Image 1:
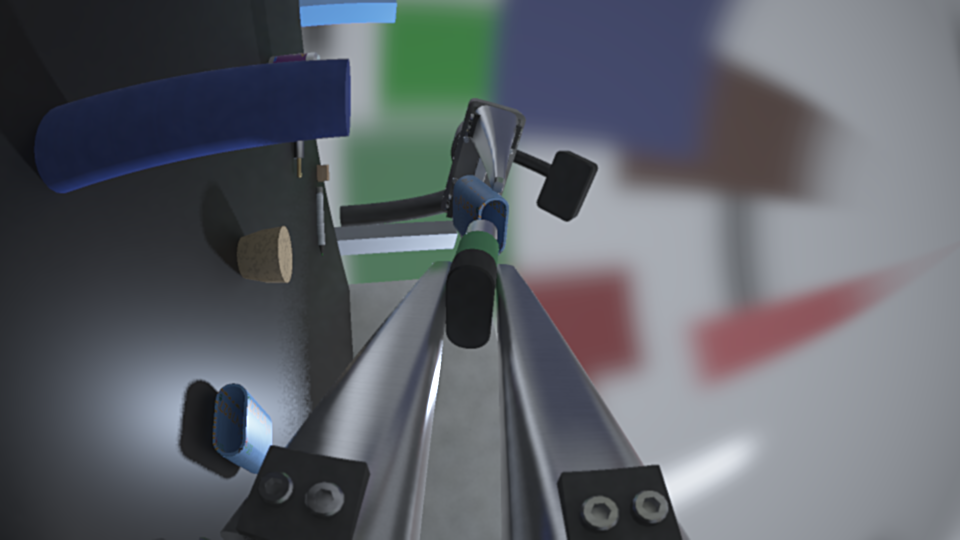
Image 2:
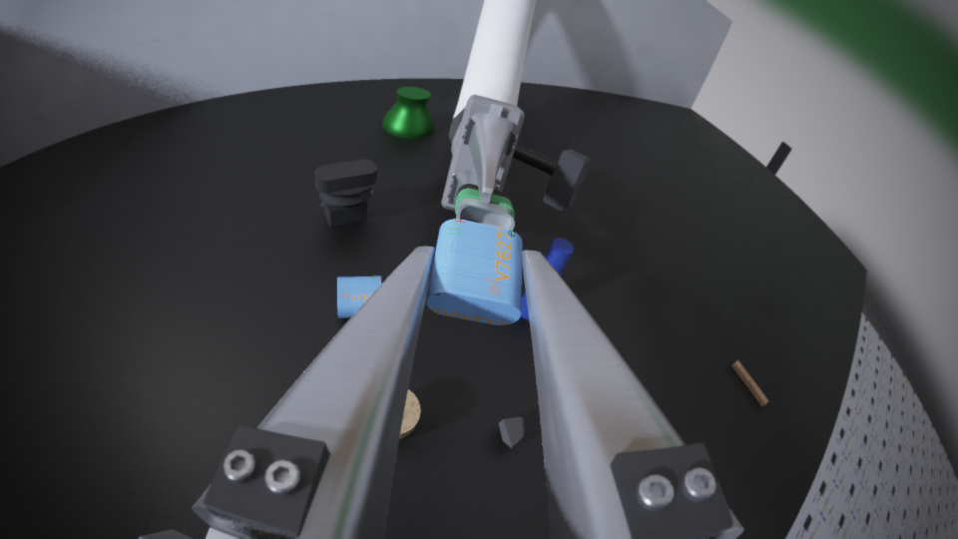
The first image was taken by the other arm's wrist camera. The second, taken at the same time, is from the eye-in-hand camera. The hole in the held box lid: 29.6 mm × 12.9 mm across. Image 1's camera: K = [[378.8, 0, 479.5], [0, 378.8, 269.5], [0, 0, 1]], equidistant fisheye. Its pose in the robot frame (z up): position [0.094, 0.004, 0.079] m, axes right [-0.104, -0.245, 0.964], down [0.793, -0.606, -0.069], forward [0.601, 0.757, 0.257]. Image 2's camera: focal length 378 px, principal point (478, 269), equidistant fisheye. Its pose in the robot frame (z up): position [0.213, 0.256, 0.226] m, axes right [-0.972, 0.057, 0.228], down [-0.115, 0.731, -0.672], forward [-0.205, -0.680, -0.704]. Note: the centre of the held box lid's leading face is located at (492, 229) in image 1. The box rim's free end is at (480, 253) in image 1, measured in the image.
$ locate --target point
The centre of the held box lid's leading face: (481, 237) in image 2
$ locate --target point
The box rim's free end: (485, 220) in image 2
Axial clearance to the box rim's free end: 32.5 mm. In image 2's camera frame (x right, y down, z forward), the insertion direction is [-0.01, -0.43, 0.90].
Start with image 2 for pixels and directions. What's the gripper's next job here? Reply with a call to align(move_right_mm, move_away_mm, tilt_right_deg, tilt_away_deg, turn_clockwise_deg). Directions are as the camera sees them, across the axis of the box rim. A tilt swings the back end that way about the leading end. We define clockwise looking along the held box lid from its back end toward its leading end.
align(2.4, 3.7, 7, -29, 0)
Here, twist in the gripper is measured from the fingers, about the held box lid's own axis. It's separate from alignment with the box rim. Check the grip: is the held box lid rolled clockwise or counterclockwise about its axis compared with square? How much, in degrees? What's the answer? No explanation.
clockwise, 13°
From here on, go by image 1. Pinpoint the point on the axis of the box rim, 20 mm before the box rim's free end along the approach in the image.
(485, 232)
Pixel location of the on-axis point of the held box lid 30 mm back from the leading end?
(468, 205)
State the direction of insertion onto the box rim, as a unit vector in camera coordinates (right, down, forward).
[-0.10, 0.49, -0.87]
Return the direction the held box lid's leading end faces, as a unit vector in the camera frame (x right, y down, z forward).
[0.40, 0.50, -0.76]
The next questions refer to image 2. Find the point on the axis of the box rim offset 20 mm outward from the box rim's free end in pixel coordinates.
(486, 234)
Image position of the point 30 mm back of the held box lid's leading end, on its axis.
(474, 304)
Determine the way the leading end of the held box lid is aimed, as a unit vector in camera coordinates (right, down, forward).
[0.08, -0.81, 0.58]
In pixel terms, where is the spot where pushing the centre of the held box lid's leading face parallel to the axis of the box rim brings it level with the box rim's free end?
(479, 213)
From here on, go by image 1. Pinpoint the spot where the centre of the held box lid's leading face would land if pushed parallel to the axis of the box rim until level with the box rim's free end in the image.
(487, 262)
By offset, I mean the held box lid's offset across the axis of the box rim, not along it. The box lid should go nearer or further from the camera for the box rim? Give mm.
Nearer, 3.2 mm.
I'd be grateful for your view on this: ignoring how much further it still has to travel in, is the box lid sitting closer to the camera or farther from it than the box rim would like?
farther
